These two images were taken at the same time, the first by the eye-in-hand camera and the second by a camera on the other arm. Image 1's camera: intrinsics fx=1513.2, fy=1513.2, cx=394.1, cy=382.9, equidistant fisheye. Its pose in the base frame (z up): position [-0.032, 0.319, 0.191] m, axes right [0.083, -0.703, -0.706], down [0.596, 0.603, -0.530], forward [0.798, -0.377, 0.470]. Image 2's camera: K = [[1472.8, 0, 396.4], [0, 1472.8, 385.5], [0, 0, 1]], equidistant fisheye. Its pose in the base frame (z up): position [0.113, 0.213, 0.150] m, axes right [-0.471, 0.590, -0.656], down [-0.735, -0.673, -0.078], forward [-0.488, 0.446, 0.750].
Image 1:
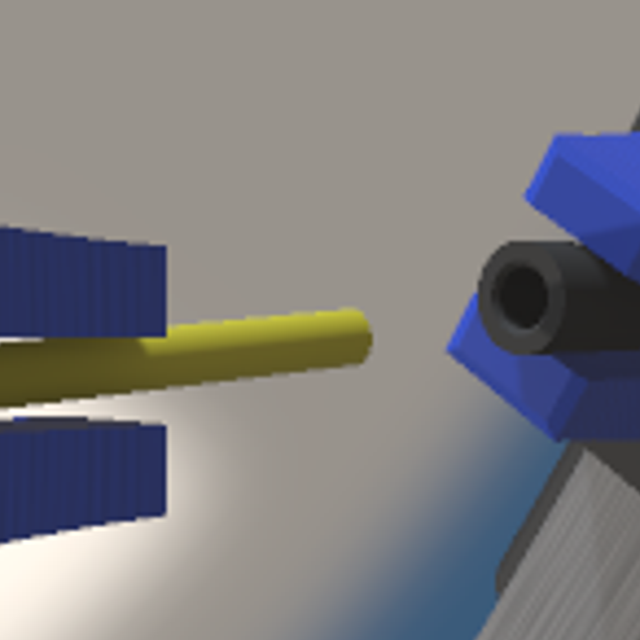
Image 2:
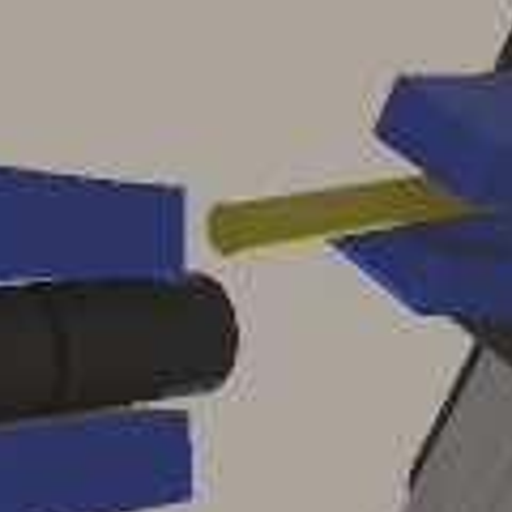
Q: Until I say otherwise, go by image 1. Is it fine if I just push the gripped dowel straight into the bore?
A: Not yet. Swing the gripped dowel's back end 3° toward the top of the picture and 4° toward the viewer, pivoting on its leading end. Move the gripped dowel 3 mm toward the top of the picture and 10 mm toward the viewer. Then slide it straight in.
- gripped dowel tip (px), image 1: (353, 337)
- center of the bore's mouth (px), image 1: (519, 297)
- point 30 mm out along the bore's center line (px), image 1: (246, 299)
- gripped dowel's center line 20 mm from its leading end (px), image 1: (153, 359)
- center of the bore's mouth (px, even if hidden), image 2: (196, 332)
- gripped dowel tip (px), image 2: (225, 228)
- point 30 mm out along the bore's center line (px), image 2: (435, 307)
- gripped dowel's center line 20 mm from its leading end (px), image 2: (372, 205)
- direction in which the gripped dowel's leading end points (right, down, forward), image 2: [-0.63, 0.19, -0.76]
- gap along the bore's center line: 10 mm
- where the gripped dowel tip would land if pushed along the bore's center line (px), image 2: (137, 232)
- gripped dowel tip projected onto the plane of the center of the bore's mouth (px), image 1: (433, 334)
